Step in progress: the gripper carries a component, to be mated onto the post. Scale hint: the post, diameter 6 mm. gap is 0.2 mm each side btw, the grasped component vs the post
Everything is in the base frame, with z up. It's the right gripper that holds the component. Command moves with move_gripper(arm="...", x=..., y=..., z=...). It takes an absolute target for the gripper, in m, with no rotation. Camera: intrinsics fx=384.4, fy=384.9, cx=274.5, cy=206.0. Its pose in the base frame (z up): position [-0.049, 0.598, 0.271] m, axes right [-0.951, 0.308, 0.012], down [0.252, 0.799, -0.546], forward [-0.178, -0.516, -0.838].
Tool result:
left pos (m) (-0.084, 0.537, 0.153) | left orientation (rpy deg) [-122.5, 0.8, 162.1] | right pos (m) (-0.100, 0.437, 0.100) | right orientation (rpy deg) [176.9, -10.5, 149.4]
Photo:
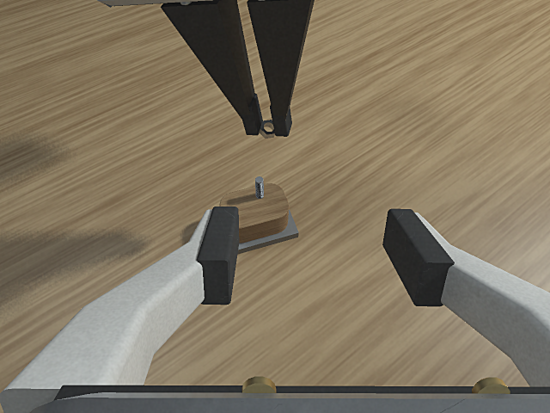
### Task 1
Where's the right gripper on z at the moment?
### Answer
0.100

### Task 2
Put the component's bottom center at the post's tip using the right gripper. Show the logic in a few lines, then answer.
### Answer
Now at (-0.100, 0.437, 0.100)
Move by (0.007, 0.003, -0.042)
x: -0.100 + 0.007 = -0.093
y: 0.437 + 0.003 = 0.440
z: 0.100 - 0.042 = 0.058
Answer: move_gripper(arm="right", x=-0.093, y=0.440, z=0.058)

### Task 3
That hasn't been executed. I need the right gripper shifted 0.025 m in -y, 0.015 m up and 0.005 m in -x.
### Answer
move_gripper(arm="right", x=-0.105, y=0.412, z=0.115)
